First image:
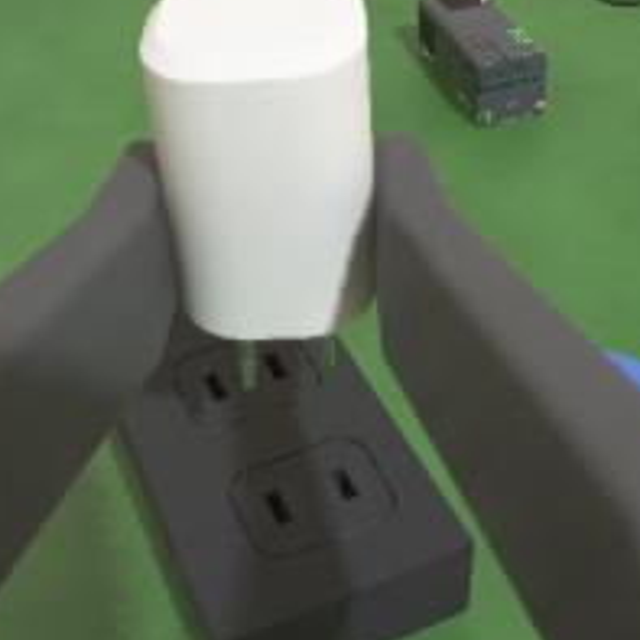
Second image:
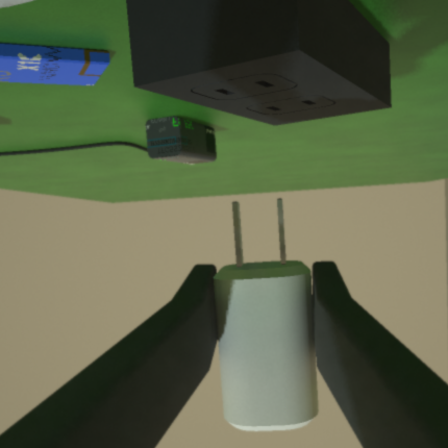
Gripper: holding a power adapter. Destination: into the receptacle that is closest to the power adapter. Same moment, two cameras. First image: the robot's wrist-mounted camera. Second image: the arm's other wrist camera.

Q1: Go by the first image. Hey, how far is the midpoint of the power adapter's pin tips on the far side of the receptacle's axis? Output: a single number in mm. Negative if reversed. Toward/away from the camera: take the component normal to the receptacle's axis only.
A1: 0.5
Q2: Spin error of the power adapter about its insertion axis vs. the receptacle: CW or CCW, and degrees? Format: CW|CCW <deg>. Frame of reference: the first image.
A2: CW 23.7
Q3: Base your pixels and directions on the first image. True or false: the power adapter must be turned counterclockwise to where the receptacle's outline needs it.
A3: True
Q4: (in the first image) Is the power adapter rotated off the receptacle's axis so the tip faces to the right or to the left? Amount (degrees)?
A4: 0.0°
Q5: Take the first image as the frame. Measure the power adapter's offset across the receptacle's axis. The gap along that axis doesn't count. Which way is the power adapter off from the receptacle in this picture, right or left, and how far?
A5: Left, 1.6 mm
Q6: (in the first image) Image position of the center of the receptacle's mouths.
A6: (311, 495)
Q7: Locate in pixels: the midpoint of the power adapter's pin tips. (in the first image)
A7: (290, 374)
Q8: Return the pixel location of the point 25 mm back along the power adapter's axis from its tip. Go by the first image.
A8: (277, 253)
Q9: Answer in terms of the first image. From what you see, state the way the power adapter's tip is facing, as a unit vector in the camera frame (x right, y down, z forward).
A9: [0.10, 0.81, 0.58]
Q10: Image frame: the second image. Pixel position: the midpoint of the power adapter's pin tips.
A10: (257, 200)
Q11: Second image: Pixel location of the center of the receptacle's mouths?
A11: (244, 88)
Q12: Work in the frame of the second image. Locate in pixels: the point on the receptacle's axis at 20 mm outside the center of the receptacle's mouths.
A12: (249, 160)
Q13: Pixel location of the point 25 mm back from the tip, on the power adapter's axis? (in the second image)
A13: (263, 286)
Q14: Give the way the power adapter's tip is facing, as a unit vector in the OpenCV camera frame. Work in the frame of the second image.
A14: [-0.07, -0.99, -0.12]
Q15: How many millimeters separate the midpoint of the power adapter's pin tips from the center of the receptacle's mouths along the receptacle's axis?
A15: 31.1 mm
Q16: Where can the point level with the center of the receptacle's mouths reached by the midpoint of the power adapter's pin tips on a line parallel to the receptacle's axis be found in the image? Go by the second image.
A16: (250, 87)
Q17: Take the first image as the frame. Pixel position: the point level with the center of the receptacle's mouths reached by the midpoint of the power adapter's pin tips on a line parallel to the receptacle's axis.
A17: (302, 494)
